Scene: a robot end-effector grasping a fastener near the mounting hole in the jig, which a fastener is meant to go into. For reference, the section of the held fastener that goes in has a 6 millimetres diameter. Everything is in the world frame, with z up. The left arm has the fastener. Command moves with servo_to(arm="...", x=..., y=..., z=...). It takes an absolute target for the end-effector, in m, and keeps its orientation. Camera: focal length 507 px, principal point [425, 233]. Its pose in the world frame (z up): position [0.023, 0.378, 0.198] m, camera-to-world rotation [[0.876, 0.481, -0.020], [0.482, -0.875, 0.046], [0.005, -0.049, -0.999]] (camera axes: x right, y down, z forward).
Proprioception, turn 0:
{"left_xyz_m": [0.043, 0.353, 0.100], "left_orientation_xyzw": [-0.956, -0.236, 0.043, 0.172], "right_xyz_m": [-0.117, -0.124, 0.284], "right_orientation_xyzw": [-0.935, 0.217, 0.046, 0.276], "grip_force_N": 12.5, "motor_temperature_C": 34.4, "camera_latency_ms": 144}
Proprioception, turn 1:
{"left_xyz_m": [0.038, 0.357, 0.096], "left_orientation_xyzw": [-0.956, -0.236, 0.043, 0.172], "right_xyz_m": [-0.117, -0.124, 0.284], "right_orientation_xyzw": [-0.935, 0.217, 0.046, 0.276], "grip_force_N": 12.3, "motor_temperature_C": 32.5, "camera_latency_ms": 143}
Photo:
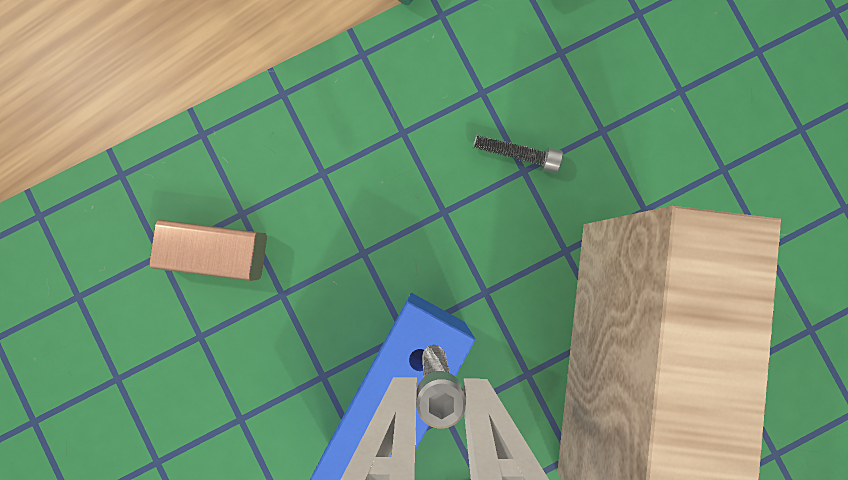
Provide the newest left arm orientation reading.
[-0.956, -0.236, 0.043, 0.172]
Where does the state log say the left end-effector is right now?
[0.038, 0.357, 0.096]
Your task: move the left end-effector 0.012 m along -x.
servo_to(arm="left", x=0.026, y=0.357, z=0.096)
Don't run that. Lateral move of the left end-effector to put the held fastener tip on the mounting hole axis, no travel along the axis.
servo_to(arm="left", x=0.038, y=0.350, z=0.096)
